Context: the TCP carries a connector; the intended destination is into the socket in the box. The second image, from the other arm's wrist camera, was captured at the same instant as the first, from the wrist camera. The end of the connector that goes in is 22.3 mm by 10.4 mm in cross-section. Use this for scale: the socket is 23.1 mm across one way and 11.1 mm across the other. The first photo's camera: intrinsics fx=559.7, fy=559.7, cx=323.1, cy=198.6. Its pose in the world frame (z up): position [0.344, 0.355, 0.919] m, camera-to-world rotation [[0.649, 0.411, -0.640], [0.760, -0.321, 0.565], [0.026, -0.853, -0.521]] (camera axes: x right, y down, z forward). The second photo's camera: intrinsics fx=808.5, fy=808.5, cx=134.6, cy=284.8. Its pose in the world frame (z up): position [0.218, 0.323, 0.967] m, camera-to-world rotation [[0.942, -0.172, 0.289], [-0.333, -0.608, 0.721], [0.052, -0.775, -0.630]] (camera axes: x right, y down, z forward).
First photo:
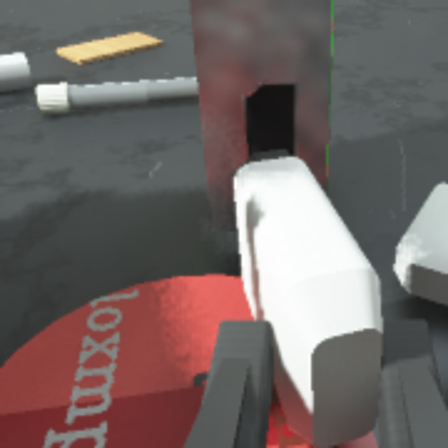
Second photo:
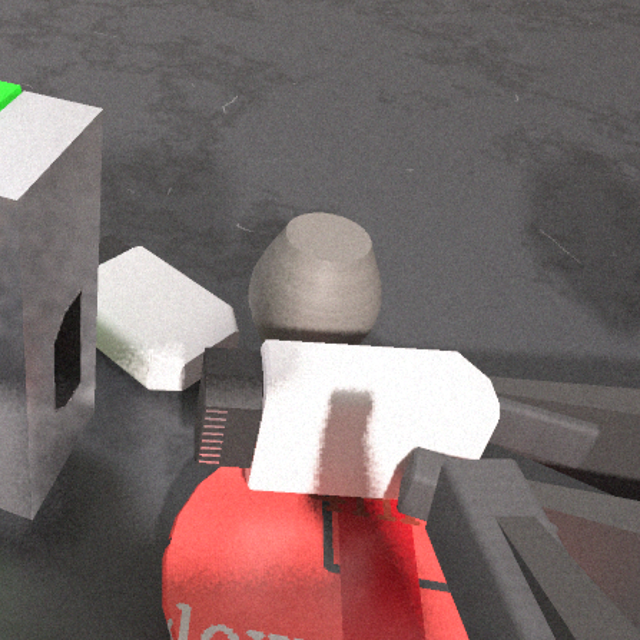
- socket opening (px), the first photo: [270, 132]
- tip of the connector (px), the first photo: [262, 203]
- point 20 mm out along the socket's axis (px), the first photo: [262, 174]
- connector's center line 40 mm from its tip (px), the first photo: [326, 346]
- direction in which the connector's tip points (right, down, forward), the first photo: [-0.31, -0.49, 0.81]
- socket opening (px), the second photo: [67, 357]
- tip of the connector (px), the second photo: [199, 413]
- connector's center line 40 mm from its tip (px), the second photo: [429, 427]
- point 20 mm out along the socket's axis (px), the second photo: [173, 390]
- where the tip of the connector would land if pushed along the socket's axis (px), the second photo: [68, 371]
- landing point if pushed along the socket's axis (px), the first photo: [272, 146]
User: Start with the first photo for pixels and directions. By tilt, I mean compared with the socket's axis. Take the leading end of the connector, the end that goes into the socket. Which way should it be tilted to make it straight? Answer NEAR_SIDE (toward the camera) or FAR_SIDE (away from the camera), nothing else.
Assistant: NEAR_SIDE
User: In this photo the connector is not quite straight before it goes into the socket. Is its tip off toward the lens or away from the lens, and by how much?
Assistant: Away from the lens, 4°
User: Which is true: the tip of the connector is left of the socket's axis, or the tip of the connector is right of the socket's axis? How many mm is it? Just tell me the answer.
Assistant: right, 1.0 mm
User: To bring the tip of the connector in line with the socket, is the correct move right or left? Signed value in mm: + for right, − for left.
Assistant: -1.0
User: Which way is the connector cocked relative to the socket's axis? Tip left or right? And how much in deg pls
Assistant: left, 18 degrees
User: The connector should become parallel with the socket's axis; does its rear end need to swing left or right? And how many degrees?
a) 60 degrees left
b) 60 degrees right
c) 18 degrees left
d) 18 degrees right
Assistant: c
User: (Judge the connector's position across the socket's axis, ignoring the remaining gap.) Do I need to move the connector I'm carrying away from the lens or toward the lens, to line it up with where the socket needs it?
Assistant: I need to move it toward the lens.
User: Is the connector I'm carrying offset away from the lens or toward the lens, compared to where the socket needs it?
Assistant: It's offset away from the lens.
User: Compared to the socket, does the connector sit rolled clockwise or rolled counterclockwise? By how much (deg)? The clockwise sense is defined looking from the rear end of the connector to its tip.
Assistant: counterclockwise, 2 degrees
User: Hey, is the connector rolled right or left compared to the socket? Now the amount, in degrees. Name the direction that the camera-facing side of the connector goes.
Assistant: left, 2 degrees
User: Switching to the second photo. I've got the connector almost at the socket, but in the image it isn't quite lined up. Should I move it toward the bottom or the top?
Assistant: top
